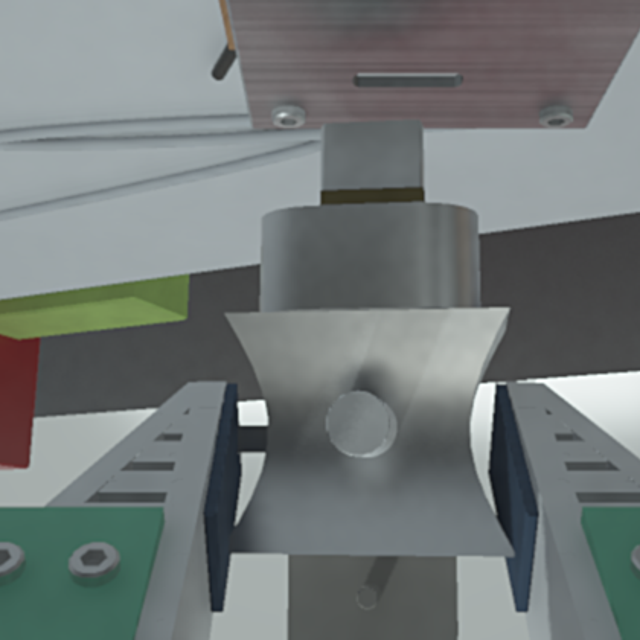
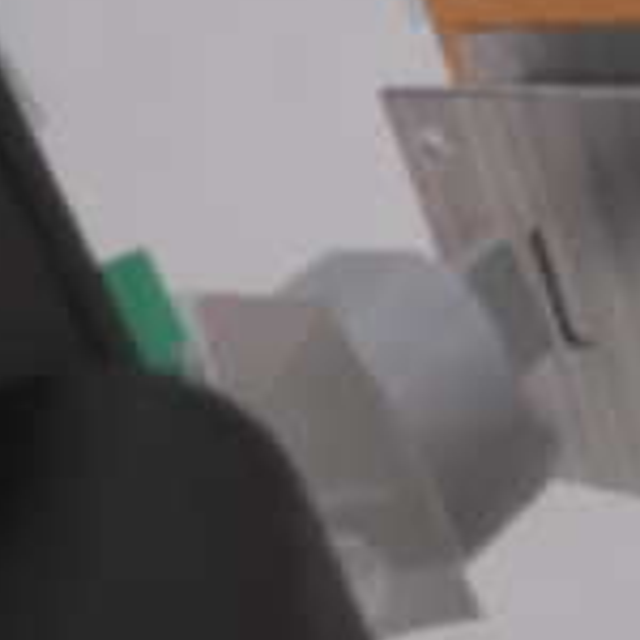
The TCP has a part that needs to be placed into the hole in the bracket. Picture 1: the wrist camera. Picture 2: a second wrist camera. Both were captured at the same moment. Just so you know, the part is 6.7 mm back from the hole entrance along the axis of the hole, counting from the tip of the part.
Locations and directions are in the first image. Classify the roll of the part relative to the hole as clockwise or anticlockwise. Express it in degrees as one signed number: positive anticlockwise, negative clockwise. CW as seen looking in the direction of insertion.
7.5
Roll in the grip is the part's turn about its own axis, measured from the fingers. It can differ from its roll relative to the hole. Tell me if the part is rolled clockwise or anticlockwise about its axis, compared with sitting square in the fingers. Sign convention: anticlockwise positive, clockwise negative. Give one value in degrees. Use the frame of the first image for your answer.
7.5
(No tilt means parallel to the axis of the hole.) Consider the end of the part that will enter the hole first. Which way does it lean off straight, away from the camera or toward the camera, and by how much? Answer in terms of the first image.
Toward the camera, 5.5°
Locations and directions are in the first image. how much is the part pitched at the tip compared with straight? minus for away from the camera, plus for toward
+5.5°
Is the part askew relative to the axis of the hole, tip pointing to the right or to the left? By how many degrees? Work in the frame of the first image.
right, 0.3°
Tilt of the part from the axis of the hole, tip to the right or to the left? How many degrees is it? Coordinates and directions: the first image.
right, 0.3°
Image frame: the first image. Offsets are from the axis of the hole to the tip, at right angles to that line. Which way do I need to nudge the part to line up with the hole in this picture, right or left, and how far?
Right, 4.5 mm
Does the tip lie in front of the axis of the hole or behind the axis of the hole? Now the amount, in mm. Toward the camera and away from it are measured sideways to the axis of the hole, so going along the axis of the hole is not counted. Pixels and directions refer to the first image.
in front, 1.8 mm
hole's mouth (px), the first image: (407, 80)
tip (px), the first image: (372, 124)
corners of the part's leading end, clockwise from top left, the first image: (322, 123), (420, 119), (421, 125), (325, 129)
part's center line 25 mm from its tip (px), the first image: (373, 327)
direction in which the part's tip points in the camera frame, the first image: [0.00, -0.98, 0.19]
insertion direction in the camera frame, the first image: [0.00, -0.96, 0.28]
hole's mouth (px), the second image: (562, 290)
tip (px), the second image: (523, 291)
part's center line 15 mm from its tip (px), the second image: (414, 387)
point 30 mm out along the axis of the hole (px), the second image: (370, 490)
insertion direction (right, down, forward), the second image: [0.67, -0.56, 0.48]
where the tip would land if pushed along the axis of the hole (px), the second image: (562, 250)
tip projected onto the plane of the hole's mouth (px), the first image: (371, 75)
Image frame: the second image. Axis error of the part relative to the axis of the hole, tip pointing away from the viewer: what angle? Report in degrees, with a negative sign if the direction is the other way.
-4.2
